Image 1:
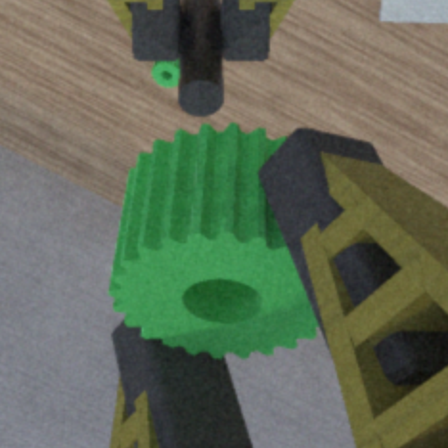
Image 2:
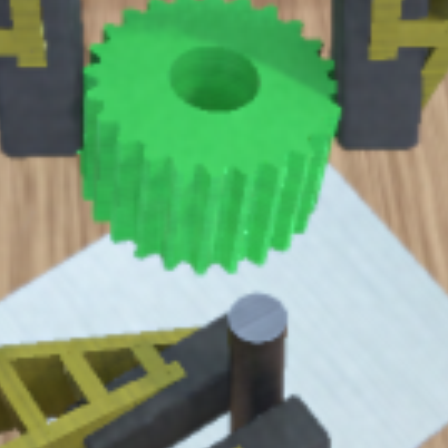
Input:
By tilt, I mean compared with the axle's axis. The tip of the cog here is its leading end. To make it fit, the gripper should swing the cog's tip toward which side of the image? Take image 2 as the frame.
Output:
Right
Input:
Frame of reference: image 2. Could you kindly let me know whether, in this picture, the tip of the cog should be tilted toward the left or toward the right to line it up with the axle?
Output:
The tip should be tilted toward the right.
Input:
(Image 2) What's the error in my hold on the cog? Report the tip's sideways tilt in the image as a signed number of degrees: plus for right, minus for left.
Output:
-6.6°
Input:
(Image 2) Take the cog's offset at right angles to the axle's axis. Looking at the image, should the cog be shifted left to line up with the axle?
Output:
No
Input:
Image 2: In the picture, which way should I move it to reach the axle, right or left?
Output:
right
